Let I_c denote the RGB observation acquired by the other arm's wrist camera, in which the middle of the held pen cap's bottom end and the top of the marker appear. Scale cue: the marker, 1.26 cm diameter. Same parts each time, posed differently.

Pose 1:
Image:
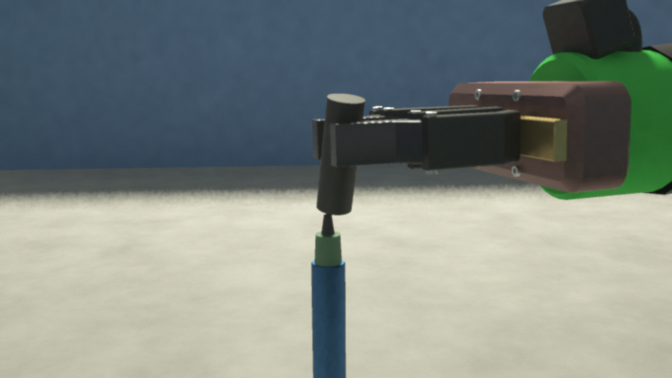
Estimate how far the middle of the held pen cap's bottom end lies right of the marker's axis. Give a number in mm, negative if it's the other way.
2.8

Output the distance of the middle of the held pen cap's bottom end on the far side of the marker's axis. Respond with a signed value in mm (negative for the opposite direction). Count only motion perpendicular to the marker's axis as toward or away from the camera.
0.1
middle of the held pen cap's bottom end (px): [333, 208]
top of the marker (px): [327, 214]

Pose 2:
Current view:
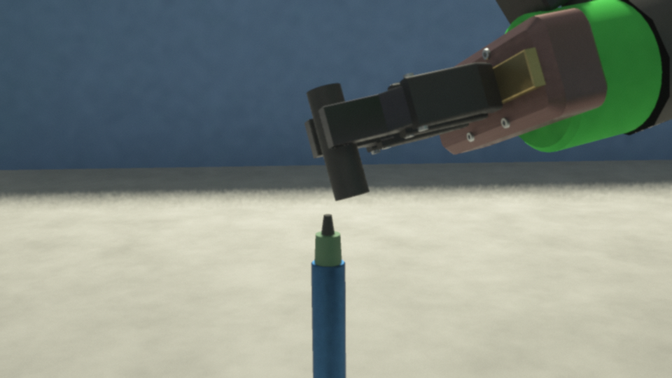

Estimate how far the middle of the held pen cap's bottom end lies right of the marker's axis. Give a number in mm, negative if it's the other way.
11.1

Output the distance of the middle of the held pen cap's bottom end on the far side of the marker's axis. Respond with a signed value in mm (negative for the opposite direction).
2.0
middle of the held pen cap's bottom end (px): [352, 196]
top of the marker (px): [327, 214]

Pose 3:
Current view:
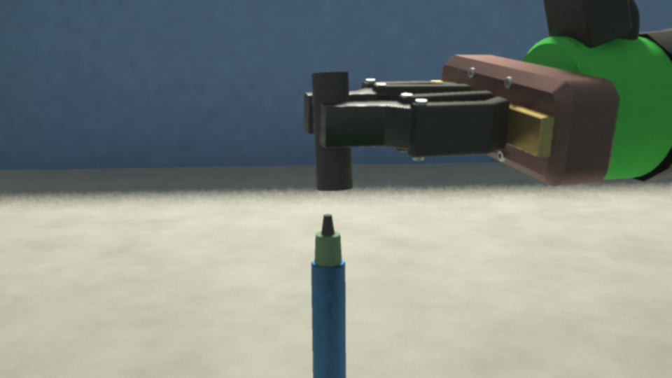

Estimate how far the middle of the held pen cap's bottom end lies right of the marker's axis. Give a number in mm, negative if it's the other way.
3.2

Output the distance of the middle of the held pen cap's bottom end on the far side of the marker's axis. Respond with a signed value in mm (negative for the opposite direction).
-2.9
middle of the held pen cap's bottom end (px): [334, 189]
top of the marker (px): [327, 214]

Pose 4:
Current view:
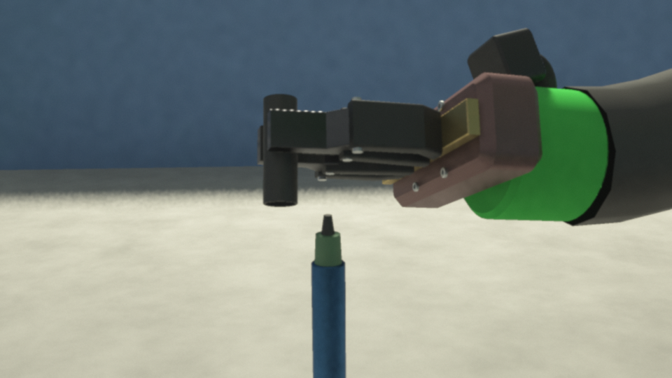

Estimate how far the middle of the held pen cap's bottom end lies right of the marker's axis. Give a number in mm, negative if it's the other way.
-21.2

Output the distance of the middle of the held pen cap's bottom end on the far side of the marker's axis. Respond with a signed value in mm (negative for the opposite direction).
9.1
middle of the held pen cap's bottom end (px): [280, 204]
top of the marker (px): [327, 214]

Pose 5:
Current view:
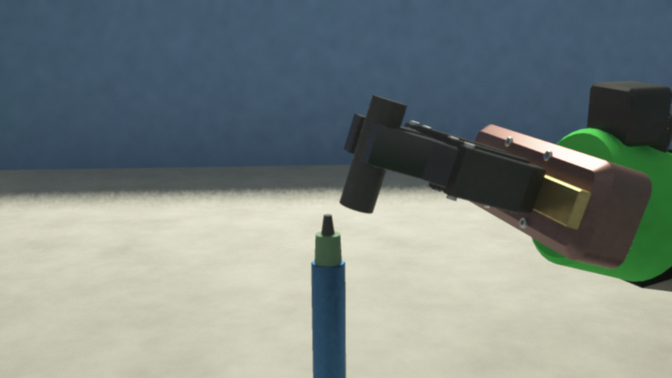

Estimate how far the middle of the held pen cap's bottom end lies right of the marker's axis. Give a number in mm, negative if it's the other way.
12.7

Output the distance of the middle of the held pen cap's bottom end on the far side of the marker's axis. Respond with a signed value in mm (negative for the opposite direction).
3.1
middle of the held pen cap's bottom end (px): [355, 207]
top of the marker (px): [327, 214]

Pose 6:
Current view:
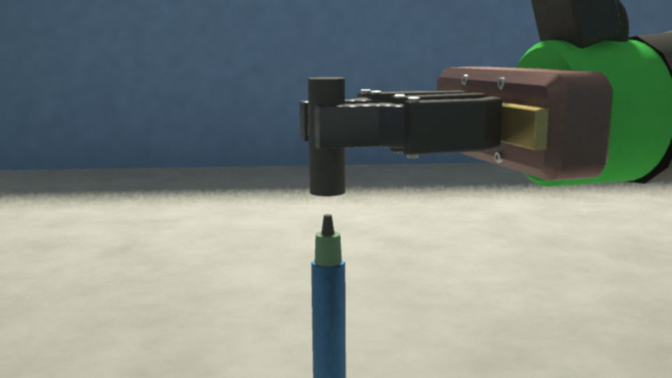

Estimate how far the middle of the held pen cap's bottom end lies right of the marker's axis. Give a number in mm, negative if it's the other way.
0.0

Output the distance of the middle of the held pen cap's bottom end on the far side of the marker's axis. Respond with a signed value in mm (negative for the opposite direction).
0.0
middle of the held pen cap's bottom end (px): [327, 192]
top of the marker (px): [327, 214]

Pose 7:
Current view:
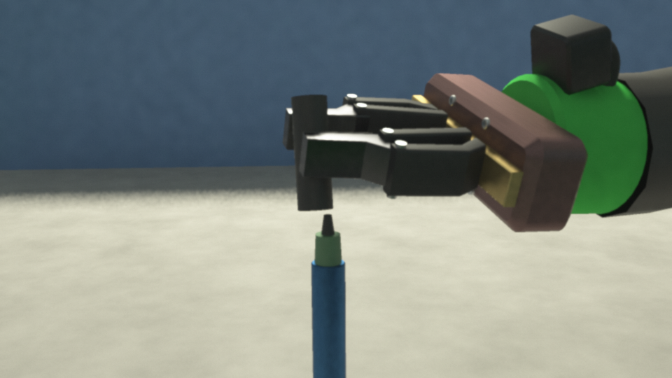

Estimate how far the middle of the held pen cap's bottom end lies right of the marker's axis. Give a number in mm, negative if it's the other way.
-5.4

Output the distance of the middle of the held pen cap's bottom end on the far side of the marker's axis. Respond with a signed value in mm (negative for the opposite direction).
-0.3
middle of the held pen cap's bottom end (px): [315, 209]
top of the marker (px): [327, 214]
